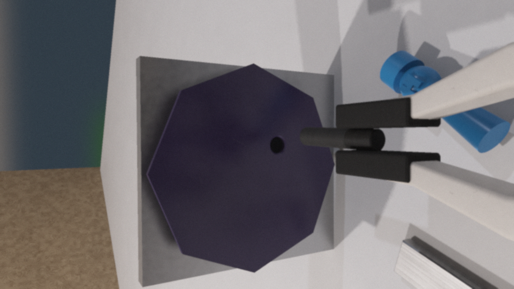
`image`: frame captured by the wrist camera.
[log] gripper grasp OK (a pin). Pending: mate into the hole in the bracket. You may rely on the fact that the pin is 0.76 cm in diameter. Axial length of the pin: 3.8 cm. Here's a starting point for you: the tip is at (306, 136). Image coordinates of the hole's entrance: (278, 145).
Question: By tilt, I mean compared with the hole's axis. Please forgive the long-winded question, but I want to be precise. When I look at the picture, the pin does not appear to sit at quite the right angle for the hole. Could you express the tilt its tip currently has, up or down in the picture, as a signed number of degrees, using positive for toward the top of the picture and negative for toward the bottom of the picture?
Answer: +2°
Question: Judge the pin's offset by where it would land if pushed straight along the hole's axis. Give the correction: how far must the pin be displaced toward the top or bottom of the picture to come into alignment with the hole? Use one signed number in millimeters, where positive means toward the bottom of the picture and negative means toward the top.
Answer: +4.2 mm
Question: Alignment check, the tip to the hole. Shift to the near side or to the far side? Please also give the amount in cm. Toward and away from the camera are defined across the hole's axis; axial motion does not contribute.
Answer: far side, 0.01 cm
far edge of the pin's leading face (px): (312, 136)
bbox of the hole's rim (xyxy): [270, 136, 285, 153]
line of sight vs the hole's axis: 33°
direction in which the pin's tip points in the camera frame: [-0.50, -0.05, 0.86]
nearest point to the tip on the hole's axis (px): (306, 146)
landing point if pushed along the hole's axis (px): (278, 136)
